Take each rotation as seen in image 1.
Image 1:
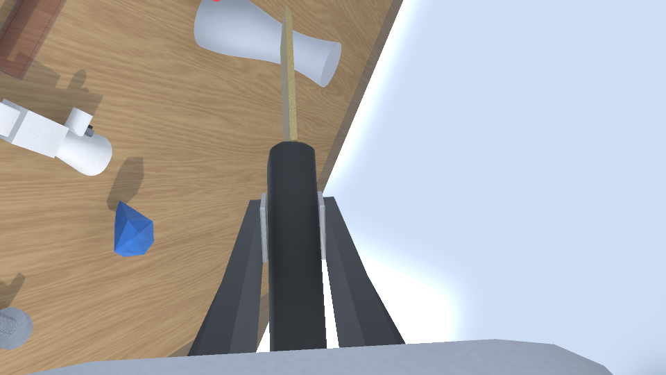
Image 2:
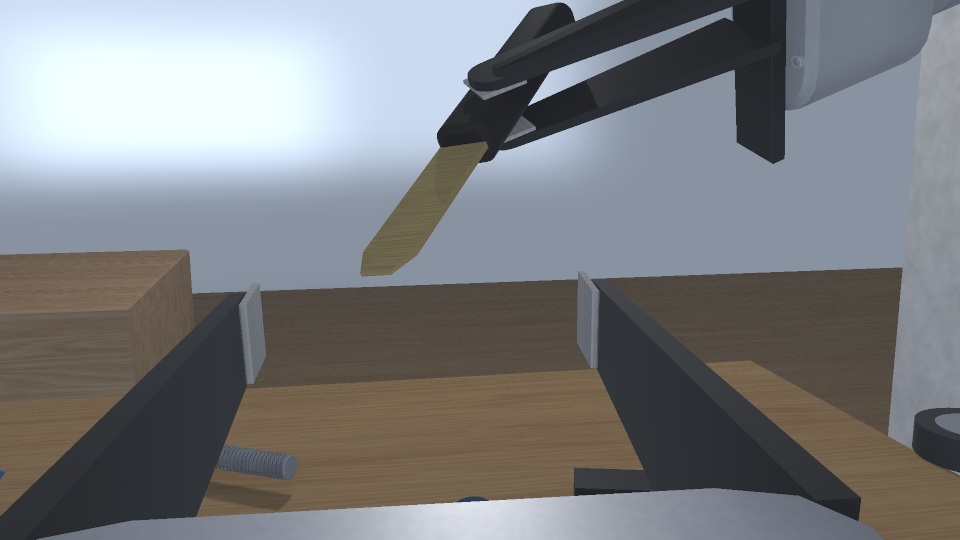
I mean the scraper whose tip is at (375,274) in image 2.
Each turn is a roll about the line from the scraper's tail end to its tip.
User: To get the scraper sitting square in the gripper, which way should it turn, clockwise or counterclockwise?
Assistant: counterclockwise
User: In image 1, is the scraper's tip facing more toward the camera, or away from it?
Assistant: away
